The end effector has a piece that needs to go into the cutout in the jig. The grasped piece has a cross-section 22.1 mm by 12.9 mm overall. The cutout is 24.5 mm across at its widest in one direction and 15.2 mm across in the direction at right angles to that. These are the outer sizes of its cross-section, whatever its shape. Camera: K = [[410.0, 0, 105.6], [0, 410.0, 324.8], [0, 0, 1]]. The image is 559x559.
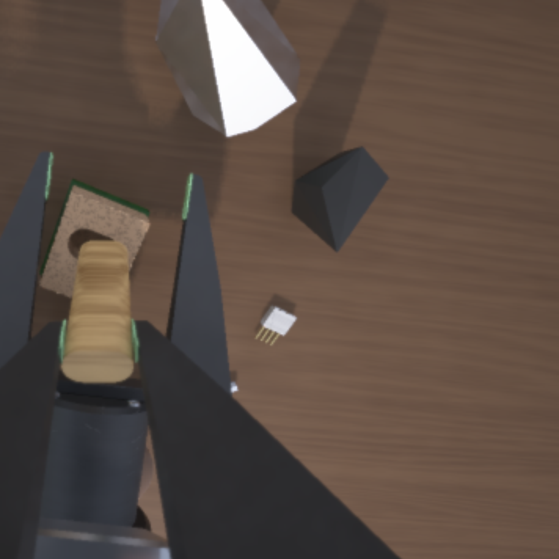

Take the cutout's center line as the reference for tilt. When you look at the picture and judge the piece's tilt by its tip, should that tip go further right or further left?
The tip should go further left.
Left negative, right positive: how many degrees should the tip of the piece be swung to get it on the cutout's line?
-3°
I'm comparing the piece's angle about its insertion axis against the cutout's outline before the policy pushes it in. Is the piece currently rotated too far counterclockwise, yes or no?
Yes.
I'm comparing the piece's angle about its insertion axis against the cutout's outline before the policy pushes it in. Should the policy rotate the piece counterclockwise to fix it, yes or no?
No.
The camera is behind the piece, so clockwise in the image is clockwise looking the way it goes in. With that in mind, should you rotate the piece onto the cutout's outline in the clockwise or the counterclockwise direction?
Rotate it in the clockwise direction.
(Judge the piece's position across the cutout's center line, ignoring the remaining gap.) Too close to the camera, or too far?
Too far.
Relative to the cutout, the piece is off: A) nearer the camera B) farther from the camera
B
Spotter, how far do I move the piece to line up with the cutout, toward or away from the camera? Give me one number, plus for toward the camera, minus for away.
+2.1 mm
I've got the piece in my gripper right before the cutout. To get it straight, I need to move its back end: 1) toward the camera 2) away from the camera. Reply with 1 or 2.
1
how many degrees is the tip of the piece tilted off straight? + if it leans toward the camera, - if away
+11°
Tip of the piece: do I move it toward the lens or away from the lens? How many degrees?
Away from the lens, 11°
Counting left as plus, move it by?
4.5 mm
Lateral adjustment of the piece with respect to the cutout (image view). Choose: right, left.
Left
